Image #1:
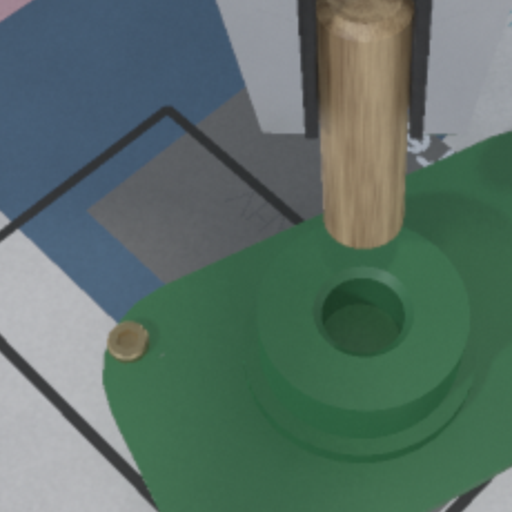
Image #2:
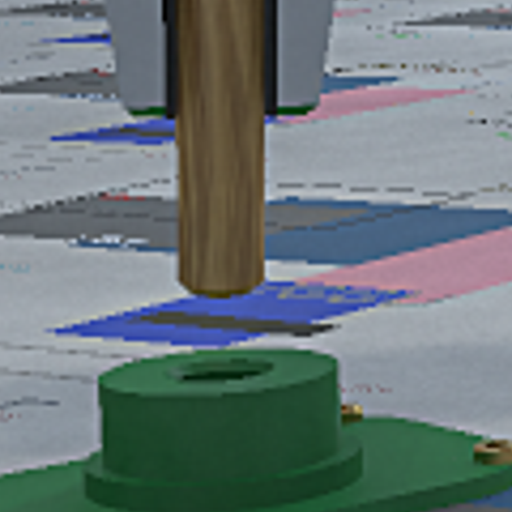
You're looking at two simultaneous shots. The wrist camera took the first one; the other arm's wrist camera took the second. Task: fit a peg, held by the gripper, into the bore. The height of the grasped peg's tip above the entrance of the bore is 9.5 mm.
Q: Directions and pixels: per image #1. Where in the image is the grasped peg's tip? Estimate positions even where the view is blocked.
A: [363, 222]
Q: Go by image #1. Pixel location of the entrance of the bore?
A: [363, 310]
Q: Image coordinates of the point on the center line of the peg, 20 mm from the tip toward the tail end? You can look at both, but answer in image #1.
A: [364, 94]
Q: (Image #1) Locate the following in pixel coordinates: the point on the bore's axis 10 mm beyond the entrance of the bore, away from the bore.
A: [368, 268]
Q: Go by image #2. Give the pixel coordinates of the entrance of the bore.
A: [219, 370]
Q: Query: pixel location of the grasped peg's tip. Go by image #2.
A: [220, 289]
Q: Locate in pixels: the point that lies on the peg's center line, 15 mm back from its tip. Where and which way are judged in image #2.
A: [220, 144]
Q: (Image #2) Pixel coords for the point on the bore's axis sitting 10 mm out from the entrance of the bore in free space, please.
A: [214, 274]
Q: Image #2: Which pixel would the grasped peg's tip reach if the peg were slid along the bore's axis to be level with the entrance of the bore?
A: [225, 381]
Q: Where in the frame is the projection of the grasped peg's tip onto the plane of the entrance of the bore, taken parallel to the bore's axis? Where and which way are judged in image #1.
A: [359, 264]
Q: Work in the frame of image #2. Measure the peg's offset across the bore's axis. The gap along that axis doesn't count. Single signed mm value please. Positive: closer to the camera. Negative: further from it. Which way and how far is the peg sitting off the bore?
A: 6
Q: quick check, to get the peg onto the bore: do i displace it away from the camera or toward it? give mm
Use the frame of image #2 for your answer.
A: away from the camera, 6 mm
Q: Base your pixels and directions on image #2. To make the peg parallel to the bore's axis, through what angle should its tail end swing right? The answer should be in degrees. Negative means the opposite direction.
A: -2.6
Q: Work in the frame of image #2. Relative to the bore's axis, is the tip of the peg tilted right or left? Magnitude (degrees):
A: 2.6 deg left
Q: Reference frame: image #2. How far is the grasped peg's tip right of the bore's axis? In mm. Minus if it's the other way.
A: 1
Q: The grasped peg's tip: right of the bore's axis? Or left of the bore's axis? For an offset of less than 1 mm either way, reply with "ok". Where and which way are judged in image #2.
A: ok
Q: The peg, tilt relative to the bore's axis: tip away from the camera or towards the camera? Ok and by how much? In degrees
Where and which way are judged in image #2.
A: 6.5 deg away
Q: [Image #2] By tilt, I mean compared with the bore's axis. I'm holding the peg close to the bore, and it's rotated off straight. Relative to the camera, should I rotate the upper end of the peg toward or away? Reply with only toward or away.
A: away
